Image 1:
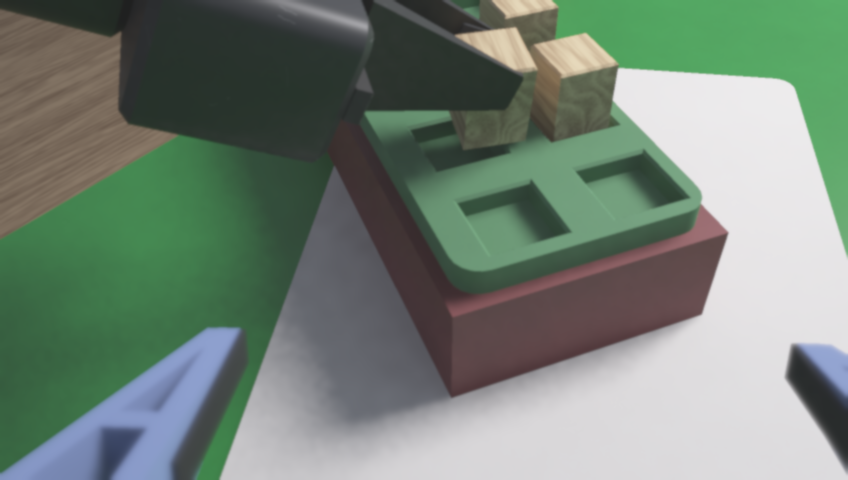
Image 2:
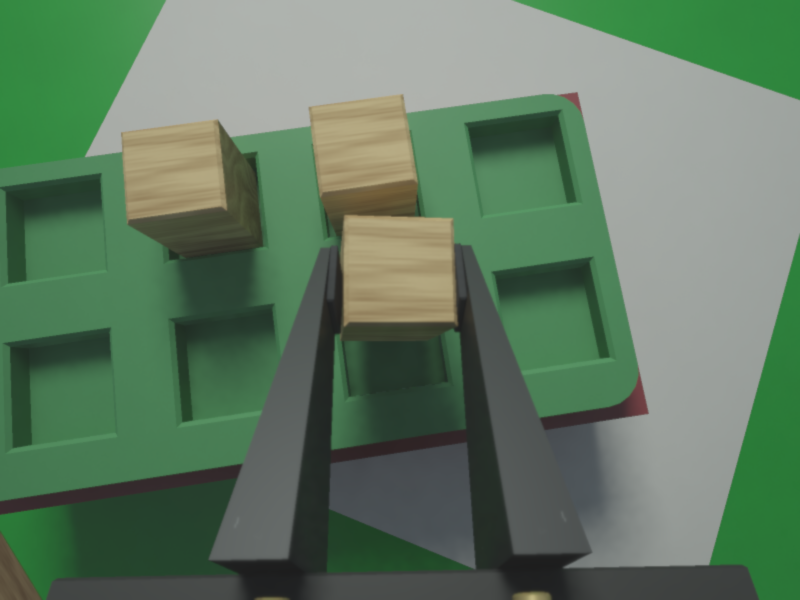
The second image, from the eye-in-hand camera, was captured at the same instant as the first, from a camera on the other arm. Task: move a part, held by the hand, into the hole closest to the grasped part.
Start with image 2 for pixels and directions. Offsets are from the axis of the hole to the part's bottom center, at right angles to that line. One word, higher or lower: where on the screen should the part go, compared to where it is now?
lower
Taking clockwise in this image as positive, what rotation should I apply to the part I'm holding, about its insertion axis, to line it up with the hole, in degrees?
-8°
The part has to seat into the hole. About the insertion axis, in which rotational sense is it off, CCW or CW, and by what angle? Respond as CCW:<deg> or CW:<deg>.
CW:8
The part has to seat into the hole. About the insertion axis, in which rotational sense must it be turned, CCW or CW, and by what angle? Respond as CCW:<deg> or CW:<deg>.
CCW:8
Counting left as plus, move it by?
-2 mm
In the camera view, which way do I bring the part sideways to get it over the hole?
To the right
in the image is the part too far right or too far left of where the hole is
too far left
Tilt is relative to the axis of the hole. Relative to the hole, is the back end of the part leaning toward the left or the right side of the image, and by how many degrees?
Toward the right side, 8 degrees
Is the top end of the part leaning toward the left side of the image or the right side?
Right side
